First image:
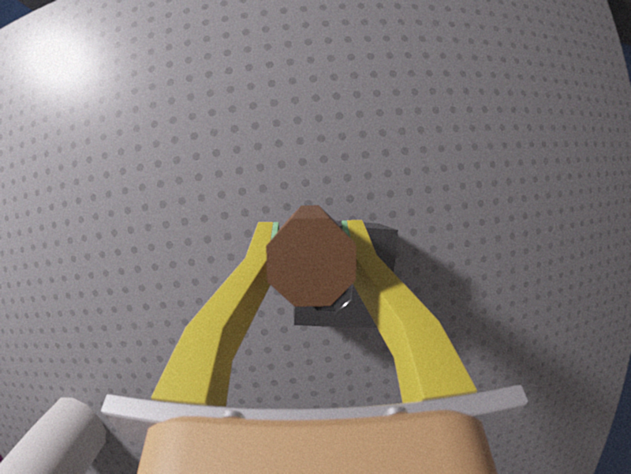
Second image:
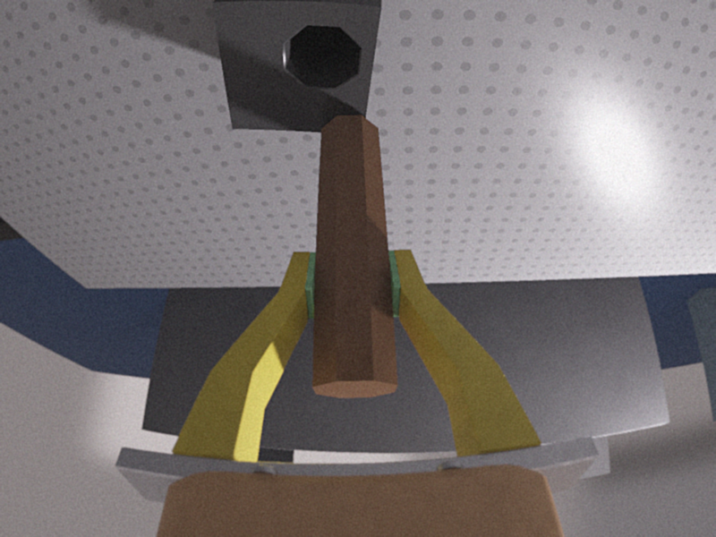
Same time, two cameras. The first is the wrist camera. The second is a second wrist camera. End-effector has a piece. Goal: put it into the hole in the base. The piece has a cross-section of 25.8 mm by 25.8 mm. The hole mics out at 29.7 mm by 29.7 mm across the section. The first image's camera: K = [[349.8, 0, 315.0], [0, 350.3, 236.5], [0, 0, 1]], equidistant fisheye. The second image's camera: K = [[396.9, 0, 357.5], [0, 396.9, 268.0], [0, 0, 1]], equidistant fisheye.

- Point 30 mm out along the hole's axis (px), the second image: (313, 102)
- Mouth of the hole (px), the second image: (321, 58)

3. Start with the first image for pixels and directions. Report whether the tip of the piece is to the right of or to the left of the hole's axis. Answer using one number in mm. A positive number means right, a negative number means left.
-11.5

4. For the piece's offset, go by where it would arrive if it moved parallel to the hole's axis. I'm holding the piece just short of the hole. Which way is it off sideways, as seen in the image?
Left.
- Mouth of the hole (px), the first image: (328, 289)
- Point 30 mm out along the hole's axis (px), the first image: (334, 304)

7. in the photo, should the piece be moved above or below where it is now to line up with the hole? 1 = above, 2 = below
2

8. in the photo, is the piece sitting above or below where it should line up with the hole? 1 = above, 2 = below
1

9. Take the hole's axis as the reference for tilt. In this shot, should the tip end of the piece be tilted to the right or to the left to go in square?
It should be tilted to the left.
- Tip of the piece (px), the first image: (310, 226)
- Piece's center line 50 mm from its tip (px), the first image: (310, 236)
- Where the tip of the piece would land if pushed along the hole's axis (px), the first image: (310, 226)
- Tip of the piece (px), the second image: (349, 136)

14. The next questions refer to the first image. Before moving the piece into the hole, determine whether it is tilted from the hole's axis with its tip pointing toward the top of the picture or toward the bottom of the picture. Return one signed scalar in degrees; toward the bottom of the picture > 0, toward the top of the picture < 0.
0

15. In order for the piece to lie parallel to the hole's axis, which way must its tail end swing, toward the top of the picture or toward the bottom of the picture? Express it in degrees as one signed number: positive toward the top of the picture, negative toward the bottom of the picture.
0
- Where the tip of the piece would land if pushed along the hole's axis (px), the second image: (350, 133)
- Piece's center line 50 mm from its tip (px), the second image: (351, 224)
